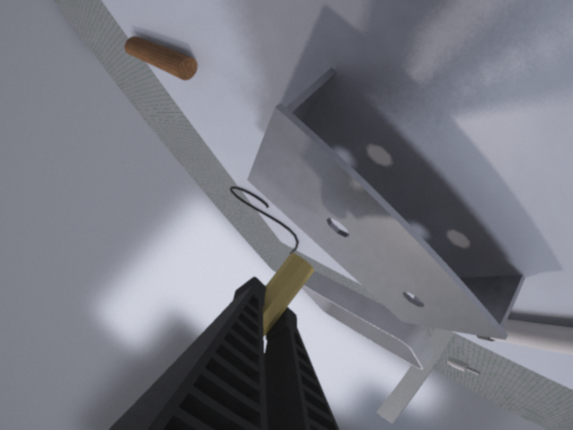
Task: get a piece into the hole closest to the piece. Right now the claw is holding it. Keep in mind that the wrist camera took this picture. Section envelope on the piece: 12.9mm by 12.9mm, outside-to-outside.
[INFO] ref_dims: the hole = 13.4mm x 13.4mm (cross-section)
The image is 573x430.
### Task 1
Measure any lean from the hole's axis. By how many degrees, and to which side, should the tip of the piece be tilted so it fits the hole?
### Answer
3° to the right
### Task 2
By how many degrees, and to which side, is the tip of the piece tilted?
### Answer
3° to the left
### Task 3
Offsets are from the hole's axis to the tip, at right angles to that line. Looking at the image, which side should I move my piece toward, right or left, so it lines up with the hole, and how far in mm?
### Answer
Right, 2.6 mm
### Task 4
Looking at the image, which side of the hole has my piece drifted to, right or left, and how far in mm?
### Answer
Left, 2.6 mm
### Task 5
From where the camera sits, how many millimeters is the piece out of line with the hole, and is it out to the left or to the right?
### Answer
2.6 mm, to the left
